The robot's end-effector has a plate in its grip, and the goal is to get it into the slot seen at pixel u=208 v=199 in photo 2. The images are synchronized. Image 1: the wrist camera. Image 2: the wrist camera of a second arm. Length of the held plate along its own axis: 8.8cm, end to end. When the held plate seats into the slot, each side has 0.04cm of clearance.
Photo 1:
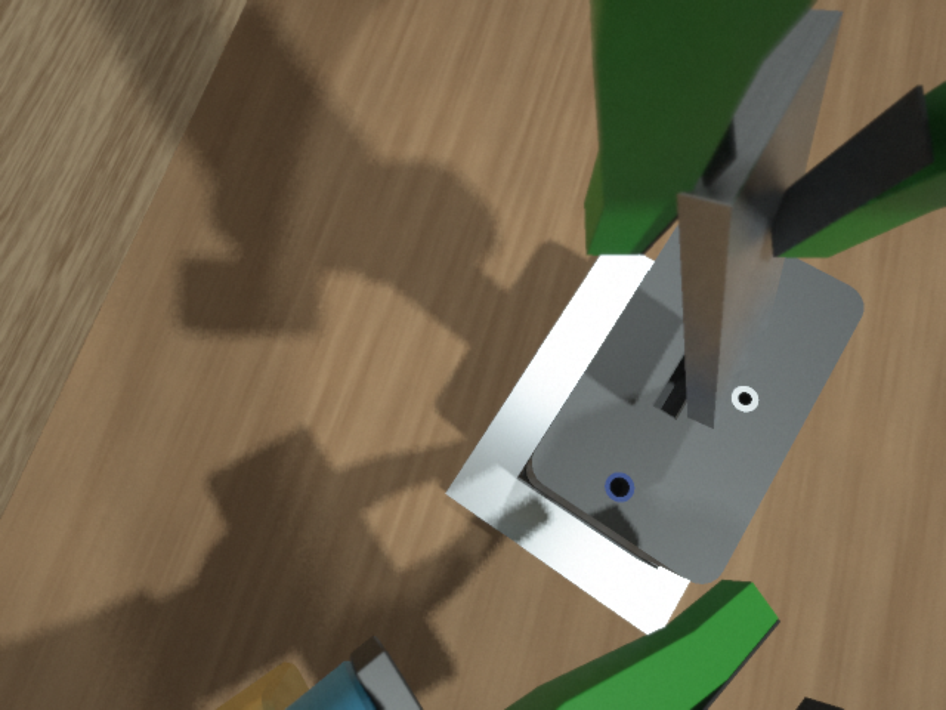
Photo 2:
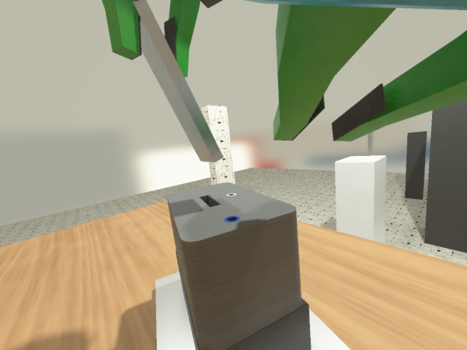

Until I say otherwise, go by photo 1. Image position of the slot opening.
(691, 367)
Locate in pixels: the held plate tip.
(728, 370)
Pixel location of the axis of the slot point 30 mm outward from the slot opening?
(727, 342)
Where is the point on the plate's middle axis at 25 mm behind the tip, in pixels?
(734, 326)
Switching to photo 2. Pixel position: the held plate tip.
(211, 159)
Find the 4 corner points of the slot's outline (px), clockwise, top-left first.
(198, 196), (207, 194), (220, 204), (210, 206)
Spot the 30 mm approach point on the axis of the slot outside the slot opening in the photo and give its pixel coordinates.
(203, 160)
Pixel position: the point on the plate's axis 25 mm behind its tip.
(193, 126)
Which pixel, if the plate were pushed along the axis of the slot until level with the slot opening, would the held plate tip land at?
(216, 200)
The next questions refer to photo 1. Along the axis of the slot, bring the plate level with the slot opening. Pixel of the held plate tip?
(692, 391)
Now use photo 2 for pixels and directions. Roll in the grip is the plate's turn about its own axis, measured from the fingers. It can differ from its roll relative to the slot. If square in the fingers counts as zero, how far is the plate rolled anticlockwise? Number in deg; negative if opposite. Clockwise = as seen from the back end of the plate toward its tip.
-35
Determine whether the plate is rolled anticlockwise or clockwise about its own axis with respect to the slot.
anticlockwise
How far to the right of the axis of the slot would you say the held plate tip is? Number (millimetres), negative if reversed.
5.5
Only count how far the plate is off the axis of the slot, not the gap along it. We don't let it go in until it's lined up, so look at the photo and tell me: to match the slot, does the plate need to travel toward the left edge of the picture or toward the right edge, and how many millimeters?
Toward the left edge, 5.5 mm
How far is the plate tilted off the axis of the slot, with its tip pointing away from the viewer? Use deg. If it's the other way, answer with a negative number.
5
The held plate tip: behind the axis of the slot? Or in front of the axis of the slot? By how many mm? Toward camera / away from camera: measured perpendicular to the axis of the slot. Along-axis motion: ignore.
5.3 mm in front
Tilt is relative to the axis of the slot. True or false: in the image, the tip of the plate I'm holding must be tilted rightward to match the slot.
False
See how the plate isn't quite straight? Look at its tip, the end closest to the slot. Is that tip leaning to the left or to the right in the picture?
Right
